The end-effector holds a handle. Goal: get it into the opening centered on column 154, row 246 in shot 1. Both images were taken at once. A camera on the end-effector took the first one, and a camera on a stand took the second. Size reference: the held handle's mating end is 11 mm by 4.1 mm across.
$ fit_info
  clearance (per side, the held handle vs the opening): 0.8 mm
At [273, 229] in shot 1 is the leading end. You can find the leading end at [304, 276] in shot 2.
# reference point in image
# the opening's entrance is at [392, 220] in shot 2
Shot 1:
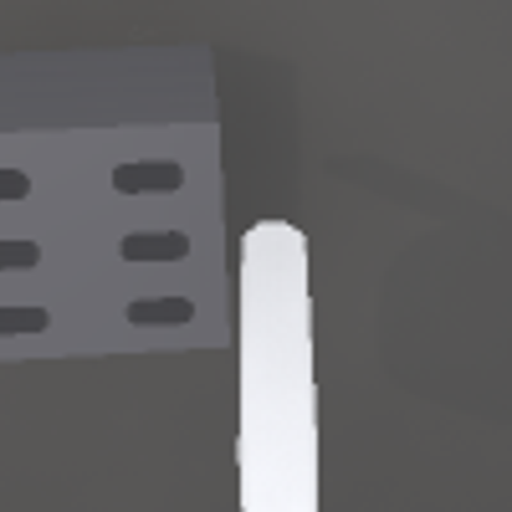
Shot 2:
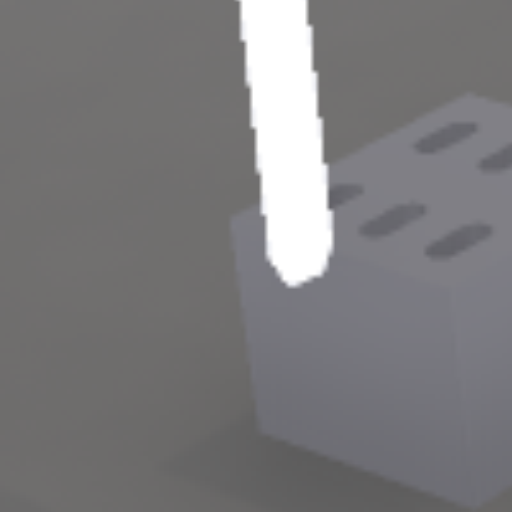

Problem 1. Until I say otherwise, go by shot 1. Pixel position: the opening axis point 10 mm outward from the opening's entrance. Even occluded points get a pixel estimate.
[154, 275]
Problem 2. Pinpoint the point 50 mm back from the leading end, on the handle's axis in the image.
[277, 409]
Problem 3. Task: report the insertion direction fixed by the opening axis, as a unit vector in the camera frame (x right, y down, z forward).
[-0.09, -0.57, 0.82]
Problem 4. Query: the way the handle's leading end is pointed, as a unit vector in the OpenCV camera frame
[-0.02, -0.62, 0.79]
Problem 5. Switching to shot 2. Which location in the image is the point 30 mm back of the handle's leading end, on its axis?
[282, 82]
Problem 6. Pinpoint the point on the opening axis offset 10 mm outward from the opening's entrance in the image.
[385, 160]
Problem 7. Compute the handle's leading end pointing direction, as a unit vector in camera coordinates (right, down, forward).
[0.06, 0.93, 0.36]
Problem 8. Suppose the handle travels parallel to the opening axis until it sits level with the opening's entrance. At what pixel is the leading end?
[304, 278]
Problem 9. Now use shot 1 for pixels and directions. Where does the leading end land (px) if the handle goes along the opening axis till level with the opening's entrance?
[273, 228]
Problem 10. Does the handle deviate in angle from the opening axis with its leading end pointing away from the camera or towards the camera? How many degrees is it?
Towards, 3°
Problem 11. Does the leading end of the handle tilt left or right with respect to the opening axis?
Right
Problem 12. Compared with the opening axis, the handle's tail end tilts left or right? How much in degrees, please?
Left, 4°
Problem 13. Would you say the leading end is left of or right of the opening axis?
Right
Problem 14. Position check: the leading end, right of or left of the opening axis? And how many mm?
Right, 21.2 mm
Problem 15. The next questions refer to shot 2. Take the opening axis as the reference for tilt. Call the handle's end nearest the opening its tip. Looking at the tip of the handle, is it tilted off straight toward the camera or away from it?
Toward
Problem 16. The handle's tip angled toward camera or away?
toward
